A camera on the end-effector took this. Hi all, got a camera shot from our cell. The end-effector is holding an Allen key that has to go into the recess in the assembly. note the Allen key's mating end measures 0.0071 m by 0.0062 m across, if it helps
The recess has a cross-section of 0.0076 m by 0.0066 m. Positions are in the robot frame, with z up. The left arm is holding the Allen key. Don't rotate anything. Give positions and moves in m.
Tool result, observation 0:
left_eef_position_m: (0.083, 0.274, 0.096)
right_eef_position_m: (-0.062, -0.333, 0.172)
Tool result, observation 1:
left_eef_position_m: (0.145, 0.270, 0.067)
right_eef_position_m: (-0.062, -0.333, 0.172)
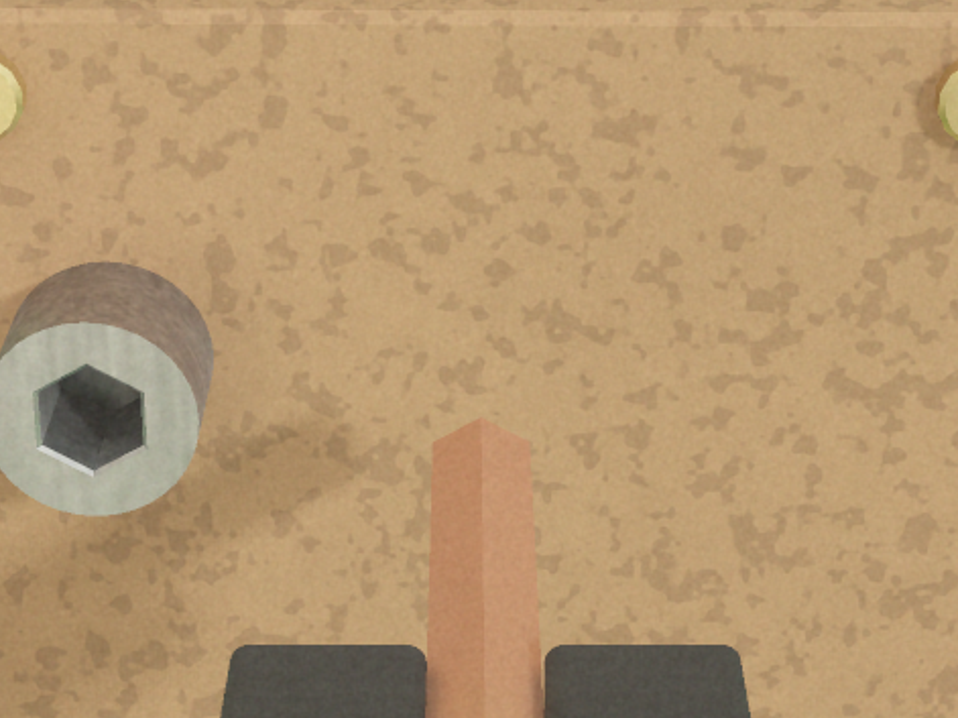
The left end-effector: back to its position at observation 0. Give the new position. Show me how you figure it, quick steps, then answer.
Now at (0.145, 0.270, 0.067)
Move by (-0.062, 0.004, 0.029)
x: 0.145 - 0.062 = 0.083
y: 0.270 + 0.004 = 0.274
z: 0.067 + 0.029 = 0.096
So: (0.083, 0.274, 0.096)
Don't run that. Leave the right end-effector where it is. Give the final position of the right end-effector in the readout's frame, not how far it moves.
(-0.062, -0.333, 0.172)
